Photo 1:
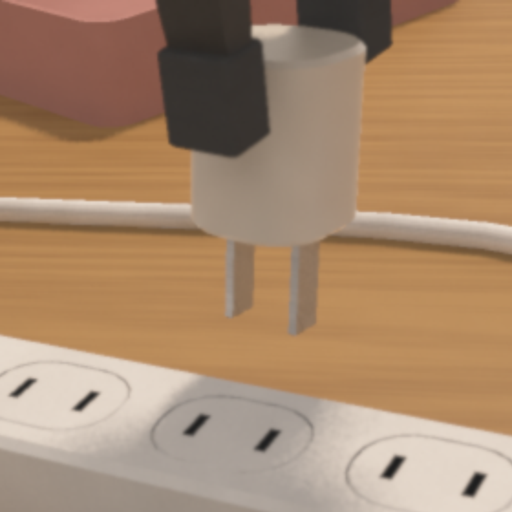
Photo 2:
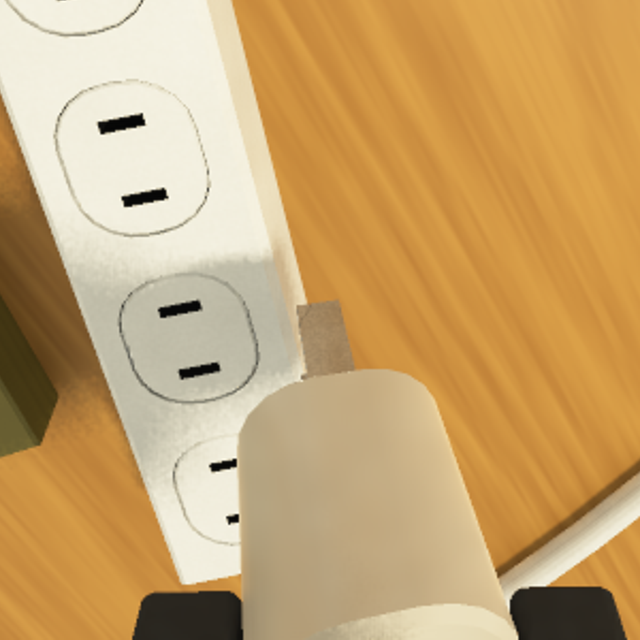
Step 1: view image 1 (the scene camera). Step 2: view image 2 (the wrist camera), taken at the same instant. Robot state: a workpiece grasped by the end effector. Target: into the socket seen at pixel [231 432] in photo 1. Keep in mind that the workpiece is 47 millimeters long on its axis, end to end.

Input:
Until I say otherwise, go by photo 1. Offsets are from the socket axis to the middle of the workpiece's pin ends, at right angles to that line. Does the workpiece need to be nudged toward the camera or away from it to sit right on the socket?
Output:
Toward it

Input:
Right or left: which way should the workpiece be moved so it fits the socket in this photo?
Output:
left

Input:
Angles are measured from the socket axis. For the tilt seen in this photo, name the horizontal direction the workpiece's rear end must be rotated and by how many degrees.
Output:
Left, 3.9°

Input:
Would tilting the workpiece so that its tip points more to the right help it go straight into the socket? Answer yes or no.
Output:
yes

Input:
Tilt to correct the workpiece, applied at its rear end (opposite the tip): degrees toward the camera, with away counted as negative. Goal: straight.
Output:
4.6°

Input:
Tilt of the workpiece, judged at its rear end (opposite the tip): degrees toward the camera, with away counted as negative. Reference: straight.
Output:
-4.6°

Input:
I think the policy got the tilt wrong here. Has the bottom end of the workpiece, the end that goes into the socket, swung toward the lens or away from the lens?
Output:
toward

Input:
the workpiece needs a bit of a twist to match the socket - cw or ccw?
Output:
ccw

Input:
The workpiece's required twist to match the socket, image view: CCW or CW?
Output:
CCW
